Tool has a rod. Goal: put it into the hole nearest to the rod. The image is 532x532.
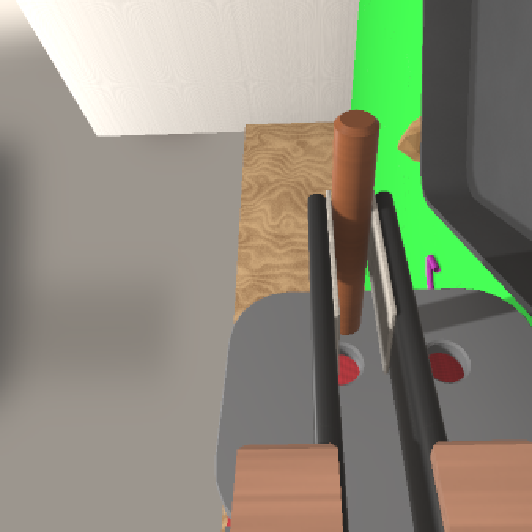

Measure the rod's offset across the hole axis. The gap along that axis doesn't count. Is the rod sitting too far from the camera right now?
Yes
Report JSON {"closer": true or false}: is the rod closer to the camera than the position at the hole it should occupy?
{"closer": false}
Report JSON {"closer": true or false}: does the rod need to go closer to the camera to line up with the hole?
{"closer": true}
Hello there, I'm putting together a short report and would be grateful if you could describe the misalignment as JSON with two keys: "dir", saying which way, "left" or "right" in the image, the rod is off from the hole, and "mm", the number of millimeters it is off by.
{"dir": "right", "mm": 1}
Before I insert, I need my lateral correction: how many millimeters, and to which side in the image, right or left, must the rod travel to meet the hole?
1 mm, left
